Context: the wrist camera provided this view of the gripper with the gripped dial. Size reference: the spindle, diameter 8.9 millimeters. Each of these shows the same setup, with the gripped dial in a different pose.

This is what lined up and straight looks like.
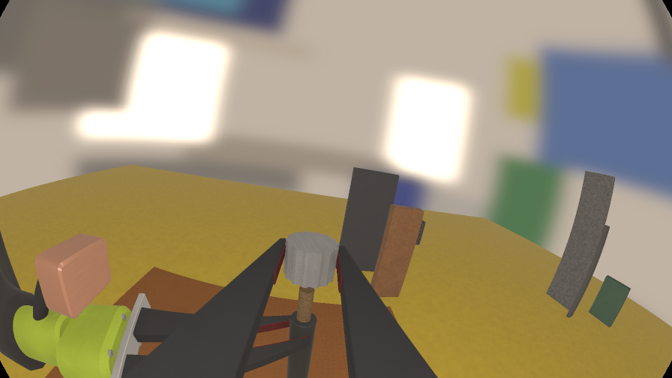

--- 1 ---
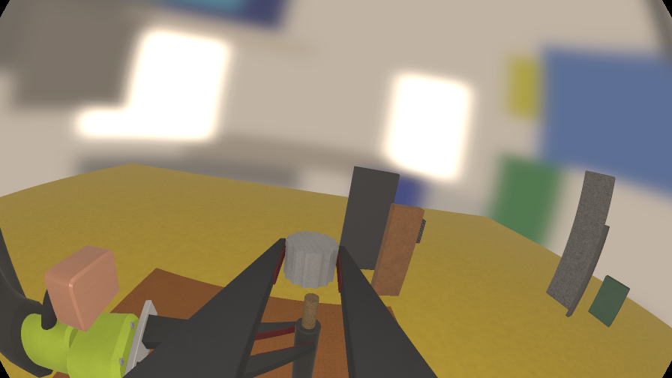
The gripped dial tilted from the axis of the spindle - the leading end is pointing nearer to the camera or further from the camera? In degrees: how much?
0 degrees
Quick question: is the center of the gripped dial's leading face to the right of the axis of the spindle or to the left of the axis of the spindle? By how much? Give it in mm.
left, 3.5 mm
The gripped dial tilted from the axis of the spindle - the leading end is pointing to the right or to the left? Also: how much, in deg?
0 degrees
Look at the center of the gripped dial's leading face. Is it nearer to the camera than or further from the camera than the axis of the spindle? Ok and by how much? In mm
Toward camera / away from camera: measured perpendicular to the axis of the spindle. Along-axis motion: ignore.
nearer, 1.6 mm
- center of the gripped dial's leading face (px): [308, 273]
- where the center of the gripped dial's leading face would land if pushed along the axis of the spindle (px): [305, 298]
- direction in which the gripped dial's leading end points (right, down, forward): [-0.15, 0.97, 0.20]

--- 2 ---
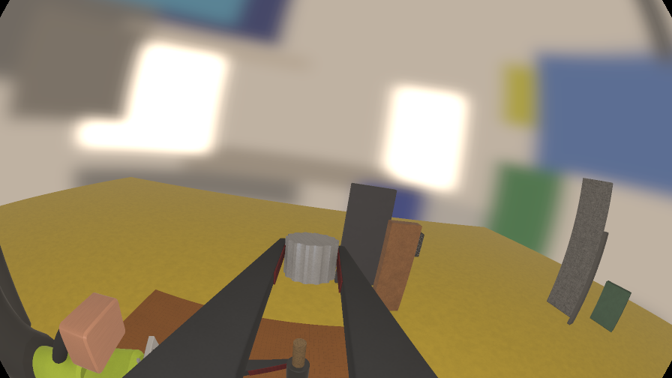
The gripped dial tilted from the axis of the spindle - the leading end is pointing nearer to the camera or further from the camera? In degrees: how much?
nearer, 7 degrees
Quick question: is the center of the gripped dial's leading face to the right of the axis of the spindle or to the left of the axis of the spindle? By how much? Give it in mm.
right, 1.4 mm
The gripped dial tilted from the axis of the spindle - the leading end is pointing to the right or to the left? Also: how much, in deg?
right, 1 degree
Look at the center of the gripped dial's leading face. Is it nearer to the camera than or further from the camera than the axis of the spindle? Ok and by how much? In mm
nearer, 0.9 mm
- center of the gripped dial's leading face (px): [309, 273]
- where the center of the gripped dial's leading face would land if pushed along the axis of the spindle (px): [302, 343]
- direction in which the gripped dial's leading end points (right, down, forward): [-0.11, 0.99, 0.03]

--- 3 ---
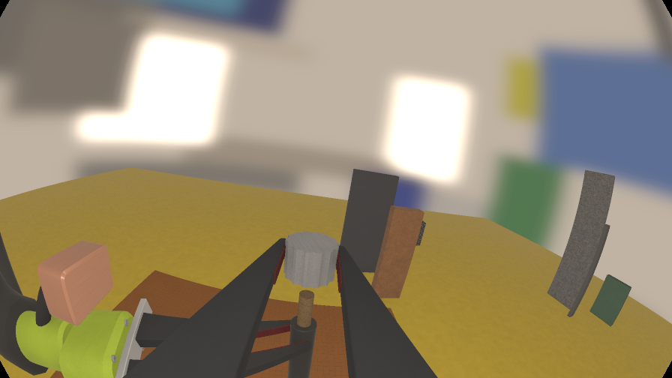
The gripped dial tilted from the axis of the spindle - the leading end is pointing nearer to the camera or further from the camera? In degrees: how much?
0 degrees
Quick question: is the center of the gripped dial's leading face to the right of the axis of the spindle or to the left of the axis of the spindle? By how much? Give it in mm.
0.0 mm
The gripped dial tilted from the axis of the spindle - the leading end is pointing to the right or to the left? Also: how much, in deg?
0 degrees
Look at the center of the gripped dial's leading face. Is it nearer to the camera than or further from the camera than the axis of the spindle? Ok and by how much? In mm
nearer, 0.1 mm
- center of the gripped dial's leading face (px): [309, 273]
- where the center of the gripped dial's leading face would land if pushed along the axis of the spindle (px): [306, 294]
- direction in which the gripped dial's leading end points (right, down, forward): [-0.13, 0.98, 0.17]

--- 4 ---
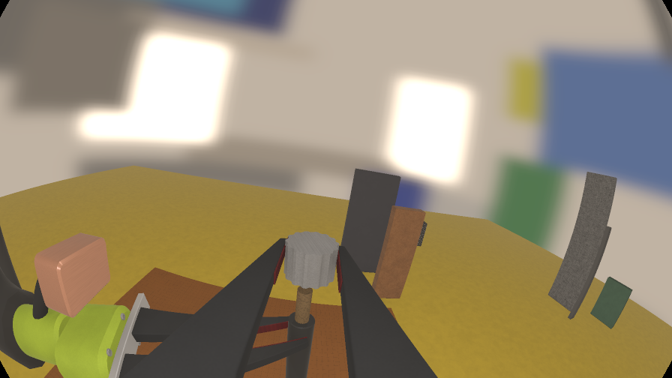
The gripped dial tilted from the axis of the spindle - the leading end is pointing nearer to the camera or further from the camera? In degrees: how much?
further, 2 degrees
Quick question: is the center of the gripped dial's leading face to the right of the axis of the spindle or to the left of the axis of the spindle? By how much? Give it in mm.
right, 1.3 mm
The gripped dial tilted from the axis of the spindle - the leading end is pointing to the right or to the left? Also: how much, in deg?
right, 1 degree
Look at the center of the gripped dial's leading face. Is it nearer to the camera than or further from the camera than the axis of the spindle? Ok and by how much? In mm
further, 1.2 mm
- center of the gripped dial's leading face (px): [309, 273]
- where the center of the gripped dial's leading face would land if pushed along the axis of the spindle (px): [307, 288]
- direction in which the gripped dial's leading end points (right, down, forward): [-0.13, 0.97, 0.22]

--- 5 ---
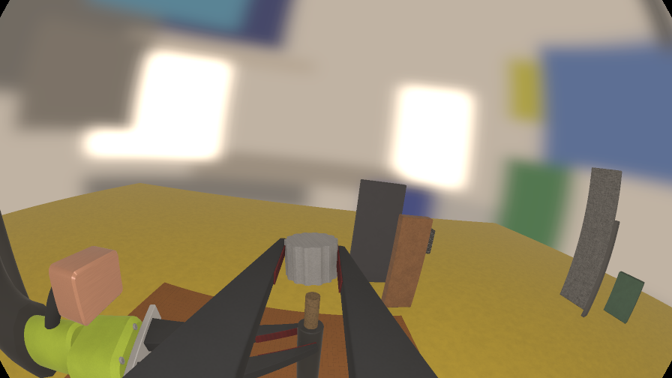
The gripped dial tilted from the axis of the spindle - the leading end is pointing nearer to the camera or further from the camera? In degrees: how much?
nearer, 3 degrees
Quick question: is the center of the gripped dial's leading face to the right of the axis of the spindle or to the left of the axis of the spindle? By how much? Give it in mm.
left, 1.6 mm
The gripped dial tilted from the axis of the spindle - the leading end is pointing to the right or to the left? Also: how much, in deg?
right, 5 degrees
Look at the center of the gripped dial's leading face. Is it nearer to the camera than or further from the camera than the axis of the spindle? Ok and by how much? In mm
nearer, 3.6 mm
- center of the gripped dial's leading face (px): [311, 273]
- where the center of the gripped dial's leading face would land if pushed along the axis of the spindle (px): [309, 298]
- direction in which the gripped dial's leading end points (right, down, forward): [-0.01, 1.00, 0.08]

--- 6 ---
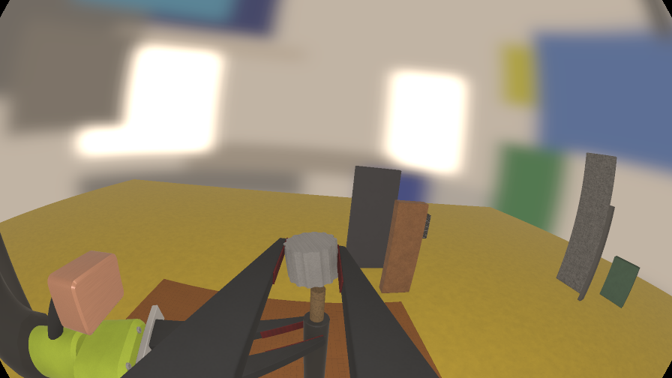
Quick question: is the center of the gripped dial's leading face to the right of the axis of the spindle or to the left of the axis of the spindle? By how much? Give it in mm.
left, 2.9 mm
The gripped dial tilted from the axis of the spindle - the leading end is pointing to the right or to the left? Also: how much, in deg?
right, 8 degrees
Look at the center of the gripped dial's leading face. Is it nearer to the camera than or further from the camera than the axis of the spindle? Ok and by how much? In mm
nearer, 2.1 mm
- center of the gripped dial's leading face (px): [313, 274]
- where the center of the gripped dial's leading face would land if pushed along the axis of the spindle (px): [313, 290]
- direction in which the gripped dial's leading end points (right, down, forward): [0.06, 0.98, 0.19]

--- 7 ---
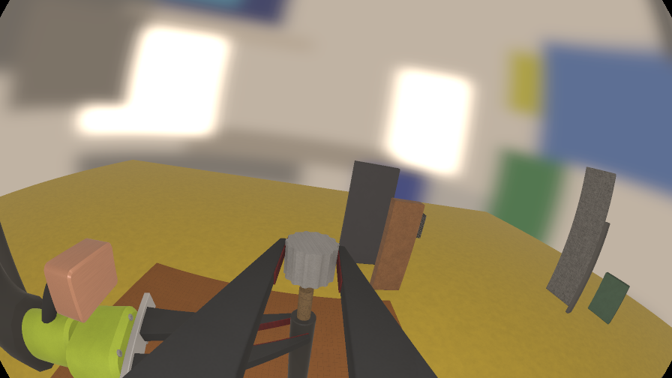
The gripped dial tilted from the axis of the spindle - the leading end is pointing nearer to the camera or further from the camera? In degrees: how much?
0 degrees
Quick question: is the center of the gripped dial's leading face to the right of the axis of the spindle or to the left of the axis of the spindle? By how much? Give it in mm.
right, 0.4 mm
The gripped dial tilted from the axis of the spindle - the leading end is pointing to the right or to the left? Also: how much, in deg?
0 degrees
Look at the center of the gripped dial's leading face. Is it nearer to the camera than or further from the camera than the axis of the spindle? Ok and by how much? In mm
nearer, 4.0 mm
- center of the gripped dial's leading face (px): [309, 273]
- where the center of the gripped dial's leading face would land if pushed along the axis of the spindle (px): [306, 292]
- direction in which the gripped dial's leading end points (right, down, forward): [-0.14, 0.97, 0.21]
